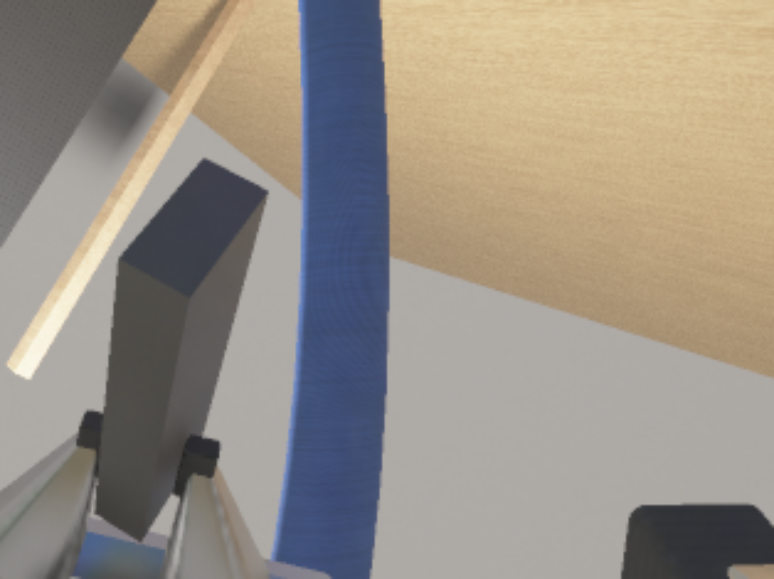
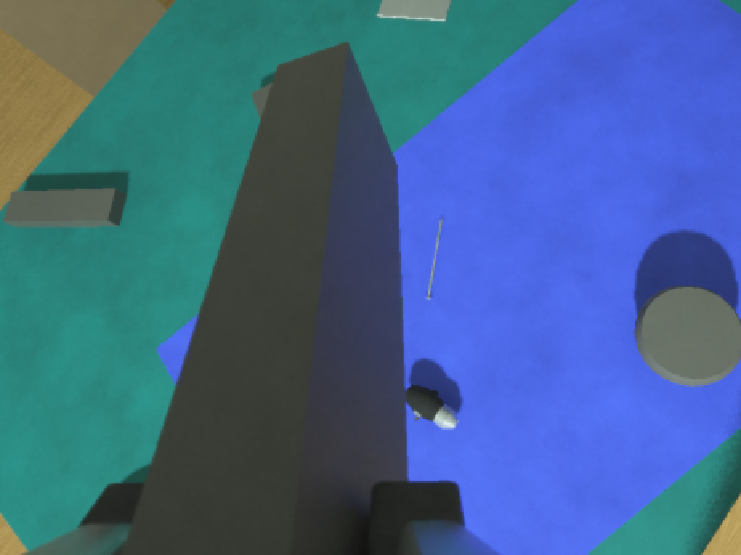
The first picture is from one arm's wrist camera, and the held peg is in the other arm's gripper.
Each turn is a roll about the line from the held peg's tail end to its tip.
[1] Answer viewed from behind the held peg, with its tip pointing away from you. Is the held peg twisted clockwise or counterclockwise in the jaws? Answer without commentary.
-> Counterclockwise

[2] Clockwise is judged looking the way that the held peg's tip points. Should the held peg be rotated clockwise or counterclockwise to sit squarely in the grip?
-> Clockwise

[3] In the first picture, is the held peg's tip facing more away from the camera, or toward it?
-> Toward

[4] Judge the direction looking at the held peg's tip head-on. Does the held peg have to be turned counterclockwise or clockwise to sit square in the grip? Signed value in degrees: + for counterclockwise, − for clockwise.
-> 18.7

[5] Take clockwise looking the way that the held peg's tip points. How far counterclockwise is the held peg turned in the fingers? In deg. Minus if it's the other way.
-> 18.7
